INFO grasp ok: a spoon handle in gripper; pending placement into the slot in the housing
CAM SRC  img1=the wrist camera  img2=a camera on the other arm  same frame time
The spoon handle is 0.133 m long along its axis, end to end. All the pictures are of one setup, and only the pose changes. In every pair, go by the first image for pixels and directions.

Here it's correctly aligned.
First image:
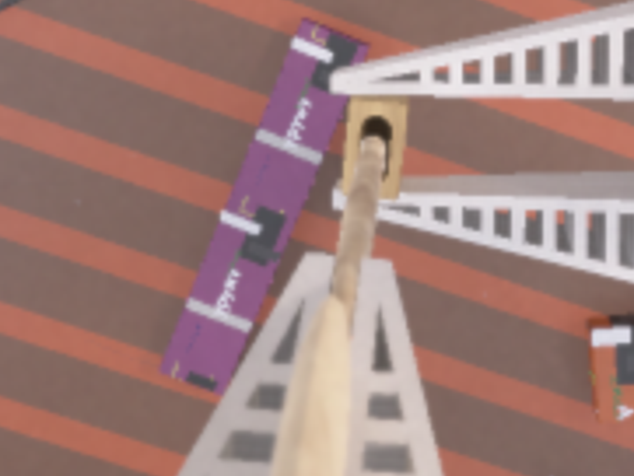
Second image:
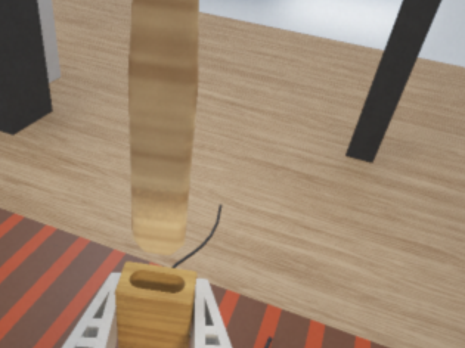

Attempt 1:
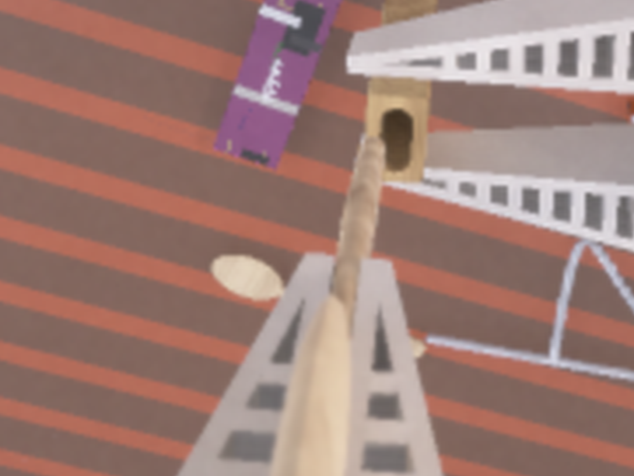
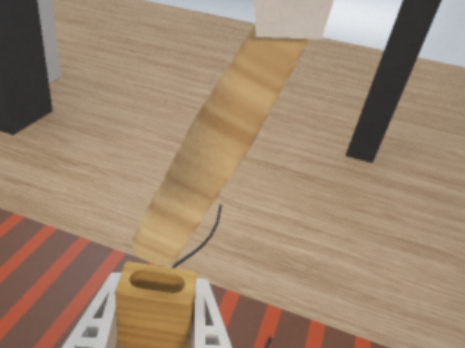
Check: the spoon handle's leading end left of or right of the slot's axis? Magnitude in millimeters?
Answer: 4 mm left

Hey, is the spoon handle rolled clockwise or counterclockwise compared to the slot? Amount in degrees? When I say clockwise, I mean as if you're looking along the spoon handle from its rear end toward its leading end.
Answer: 1 deg clockwise

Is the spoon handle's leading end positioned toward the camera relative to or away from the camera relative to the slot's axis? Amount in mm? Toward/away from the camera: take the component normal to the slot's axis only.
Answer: 4 mm away

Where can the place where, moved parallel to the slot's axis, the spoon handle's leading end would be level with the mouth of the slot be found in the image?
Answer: (373, 153)

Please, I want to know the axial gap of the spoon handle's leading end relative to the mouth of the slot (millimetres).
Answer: 4

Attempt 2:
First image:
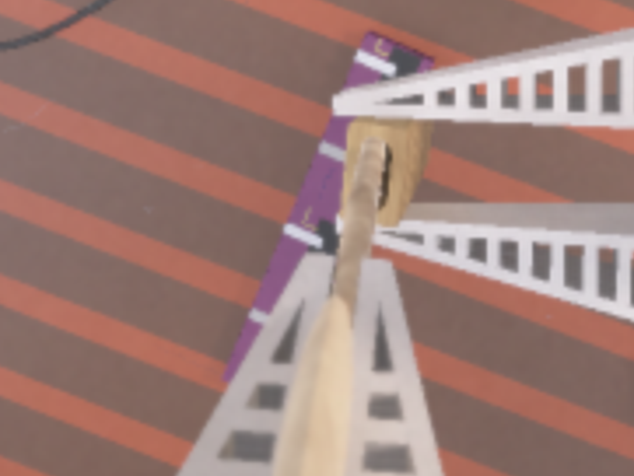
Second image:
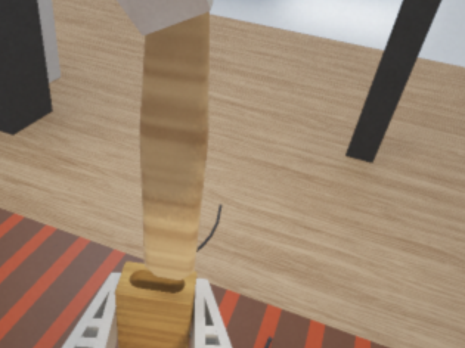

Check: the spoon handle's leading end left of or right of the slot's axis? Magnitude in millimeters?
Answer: 0 mm

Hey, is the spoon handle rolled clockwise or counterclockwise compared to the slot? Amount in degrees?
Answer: 2 deg clockwise

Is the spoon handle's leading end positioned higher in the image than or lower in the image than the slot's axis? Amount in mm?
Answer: 3 mm higher

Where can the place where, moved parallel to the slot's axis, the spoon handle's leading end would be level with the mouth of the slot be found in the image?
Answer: (374, 160)

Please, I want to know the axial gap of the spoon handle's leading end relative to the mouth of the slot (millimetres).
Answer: 3
